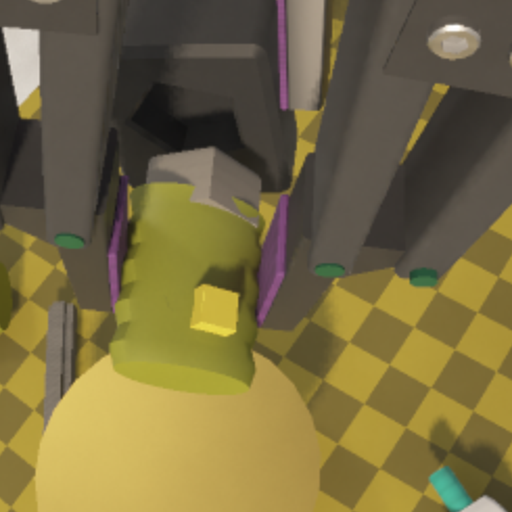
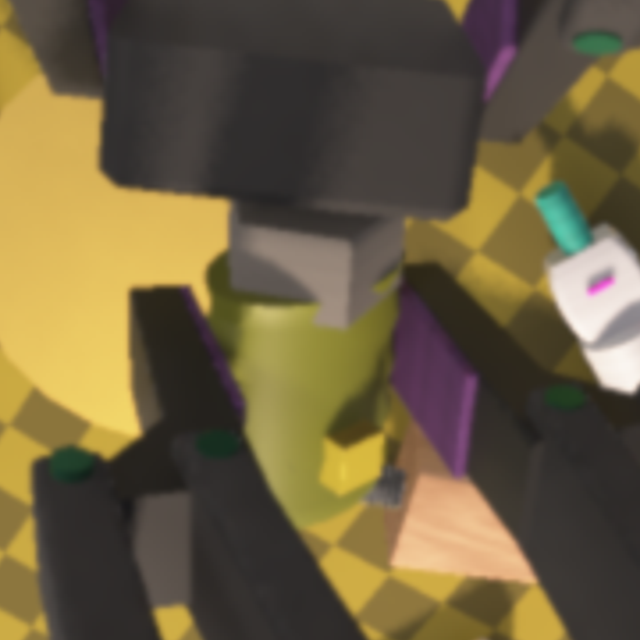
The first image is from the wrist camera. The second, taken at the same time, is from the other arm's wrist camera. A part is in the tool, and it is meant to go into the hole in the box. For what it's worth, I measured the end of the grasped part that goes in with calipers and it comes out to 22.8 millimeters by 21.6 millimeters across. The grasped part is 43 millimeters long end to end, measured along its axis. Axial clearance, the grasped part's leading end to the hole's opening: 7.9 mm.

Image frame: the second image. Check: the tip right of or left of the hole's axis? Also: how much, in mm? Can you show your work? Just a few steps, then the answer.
Tip at [311, 201], hole at [289, 152]
Gap along the axis ≈ 7.9 mm
Pushed straight in, it lands at [318, 139]
Its miss has a component of 27.1 px right
Scale that way ≈ 8.43 px/mm
Offset = 27.1 / 8.43 = 3.2 mm
So: Right, 3.2 mm
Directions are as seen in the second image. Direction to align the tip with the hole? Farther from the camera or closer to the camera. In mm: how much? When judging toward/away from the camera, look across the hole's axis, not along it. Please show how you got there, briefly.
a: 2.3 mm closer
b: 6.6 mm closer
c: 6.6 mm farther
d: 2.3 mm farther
The second image: tip at [311, 201], hole at [289, 152]
The first image: tip at [202, 174], hole at [186, 123]
Let g be the gap along the axis, d the offset away from the second image's camera, and s the offset to the right in the second image
s ≈ 3.2 mm
In the second image it looks 5.7 mm out along the axis: 0.96 g - 0.29 d = 5.7
In the first image it looks 9.3 mm out along the axis: 0.8 g + 0.56 d - 0.23 s = 9.3
Solving: g = 7.9 mm, d = 6.6 mm
So: b
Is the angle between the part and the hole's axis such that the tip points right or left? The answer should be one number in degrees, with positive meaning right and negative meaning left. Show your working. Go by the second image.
Tip at [311, 201]
30 mm back along its center line: [298, 407]
If it were straight, that would be at [287, 418]
The difference has a component of 10.6 px right
At about 7.65 px/mm, that's 10.6 / 7.65 = 1.4 mm
Its tail end leans asin(1.4 / 30) = 3° that way, so its tip points left
So: -3
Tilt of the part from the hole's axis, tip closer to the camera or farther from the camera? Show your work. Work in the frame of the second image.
Tip at [311, 201]
30 mm back along its center line: [298, 407]
If it were straight, that would be at [287, 418]
The difference has a component of 10.9 px farther from the camera
At about 3.48 px/mm, that's 10.9 / 3.48 = 3.1 mm
Its tail end leans asin(3.1 / 30) = 6° that way, so its tip points closer to the camera
So: Closer
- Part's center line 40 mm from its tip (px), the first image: [183, 365]
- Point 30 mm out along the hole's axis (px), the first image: [157, 251]
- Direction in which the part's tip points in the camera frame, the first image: [0.04, -0.93, 0.38]
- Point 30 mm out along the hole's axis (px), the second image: [265, 384]
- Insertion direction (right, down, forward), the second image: [0.14, -0.97, -0.22]
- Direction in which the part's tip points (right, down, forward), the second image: [0.10, -0.94, -0.32]
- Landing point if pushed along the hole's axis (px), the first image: [209, 143]
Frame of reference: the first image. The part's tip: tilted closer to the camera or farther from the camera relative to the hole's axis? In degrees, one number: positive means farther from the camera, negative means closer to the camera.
-5
